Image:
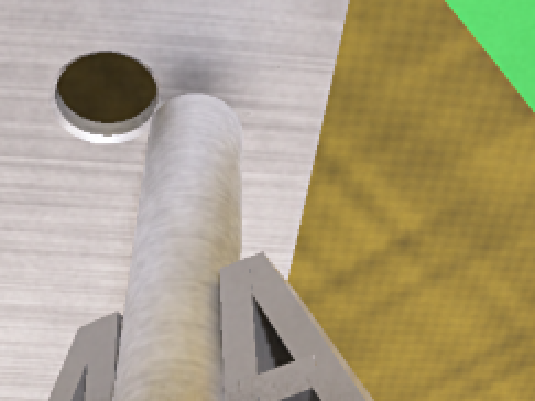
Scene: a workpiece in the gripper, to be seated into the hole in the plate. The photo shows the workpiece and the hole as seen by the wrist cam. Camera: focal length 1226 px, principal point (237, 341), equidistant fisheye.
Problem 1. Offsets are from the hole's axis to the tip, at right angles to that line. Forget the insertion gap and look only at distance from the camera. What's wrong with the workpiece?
Too far from the camera.
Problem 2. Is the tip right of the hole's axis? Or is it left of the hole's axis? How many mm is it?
8.5 mm right
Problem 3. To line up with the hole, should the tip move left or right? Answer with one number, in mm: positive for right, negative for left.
-8.5
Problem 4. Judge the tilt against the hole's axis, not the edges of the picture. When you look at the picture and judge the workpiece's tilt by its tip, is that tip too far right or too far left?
The tip is too far right.
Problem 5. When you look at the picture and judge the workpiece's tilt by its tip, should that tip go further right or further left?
The tip should go further left.
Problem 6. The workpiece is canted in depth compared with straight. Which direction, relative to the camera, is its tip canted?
Away from the camera
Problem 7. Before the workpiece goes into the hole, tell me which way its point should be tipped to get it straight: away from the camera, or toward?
Toward
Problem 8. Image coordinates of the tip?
(195, 134)
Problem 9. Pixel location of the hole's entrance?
(106, 98)
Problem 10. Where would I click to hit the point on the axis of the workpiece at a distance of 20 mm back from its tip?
(186, 257)
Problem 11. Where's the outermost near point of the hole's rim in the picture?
(105, 55)
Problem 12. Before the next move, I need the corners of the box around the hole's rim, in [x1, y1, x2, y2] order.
[55, 55, 157, 139]
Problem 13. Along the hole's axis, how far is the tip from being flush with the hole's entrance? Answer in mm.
3.5 mm
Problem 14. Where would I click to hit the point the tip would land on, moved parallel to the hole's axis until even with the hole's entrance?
(195, 113)
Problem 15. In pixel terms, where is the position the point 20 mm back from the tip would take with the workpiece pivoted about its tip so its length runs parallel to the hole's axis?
(201, 281)
